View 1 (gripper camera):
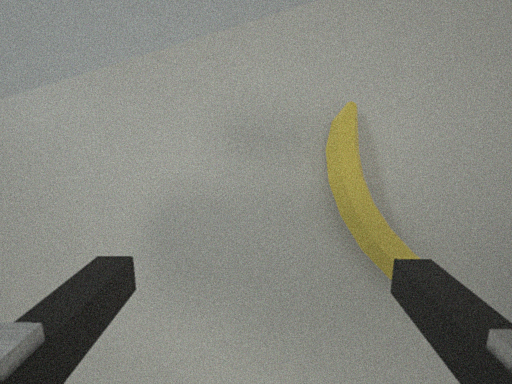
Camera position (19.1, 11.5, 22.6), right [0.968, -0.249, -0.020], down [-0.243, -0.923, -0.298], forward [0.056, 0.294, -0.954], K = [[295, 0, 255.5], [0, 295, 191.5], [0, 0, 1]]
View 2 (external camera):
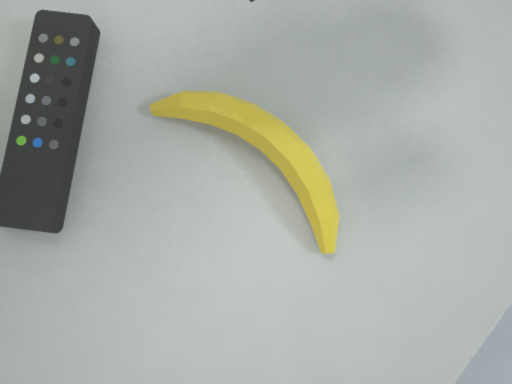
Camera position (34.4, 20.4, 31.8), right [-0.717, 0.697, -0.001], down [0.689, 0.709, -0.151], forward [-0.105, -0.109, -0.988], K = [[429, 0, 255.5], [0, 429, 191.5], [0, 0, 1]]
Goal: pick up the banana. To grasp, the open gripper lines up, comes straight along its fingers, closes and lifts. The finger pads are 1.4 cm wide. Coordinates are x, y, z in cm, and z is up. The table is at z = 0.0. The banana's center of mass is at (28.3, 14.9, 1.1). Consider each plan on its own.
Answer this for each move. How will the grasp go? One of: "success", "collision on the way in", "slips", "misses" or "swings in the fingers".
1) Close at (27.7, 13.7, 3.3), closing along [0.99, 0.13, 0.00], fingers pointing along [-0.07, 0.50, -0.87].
misses
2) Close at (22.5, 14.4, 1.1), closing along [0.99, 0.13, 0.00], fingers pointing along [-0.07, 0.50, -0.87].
collision on the way in
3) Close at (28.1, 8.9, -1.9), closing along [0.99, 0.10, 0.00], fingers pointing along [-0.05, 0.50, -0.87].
collision on the way in
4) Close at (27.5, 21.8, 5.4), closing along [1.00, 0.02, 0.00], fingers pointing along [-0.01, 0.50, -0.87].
misses
